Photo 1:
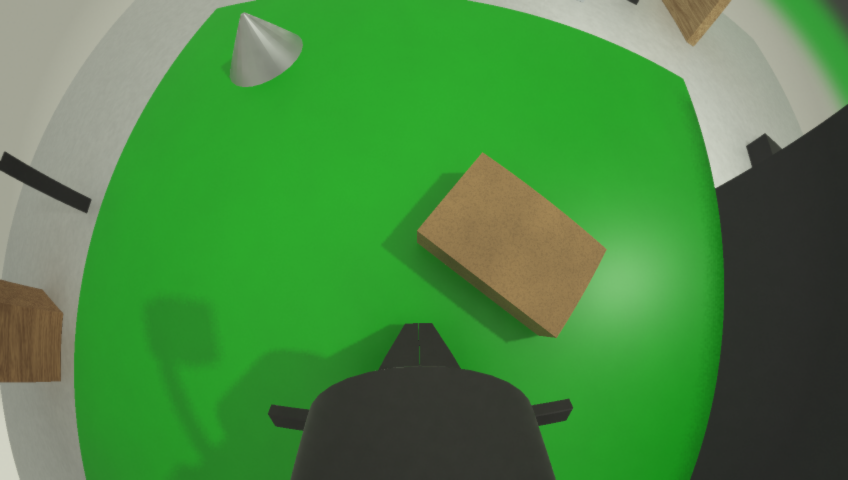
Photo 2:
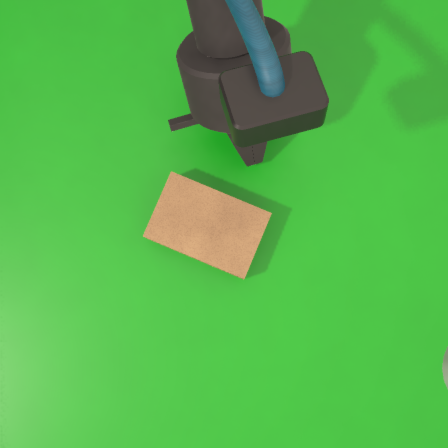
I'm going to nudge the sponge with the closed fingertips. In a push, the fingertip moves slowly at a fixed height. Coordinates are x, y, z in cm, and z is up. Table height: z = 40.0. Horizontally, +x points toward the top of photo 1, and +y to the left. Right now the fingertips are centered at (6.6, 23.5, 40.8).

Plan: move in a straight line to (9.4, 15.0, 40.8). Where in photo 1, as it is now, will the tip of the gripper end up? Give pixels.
(563, 273)

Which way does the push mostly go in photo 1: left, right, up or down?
right

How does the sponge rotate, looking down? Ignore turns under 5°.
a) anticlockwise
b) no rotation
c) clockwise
a

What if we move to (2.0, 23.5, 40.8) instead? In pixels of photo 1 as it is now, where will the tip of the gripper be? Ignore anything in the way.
(418, 406)

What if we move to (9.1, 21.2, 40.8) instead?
(460, 280)

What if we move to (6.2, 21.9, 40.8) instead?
(448, 333)
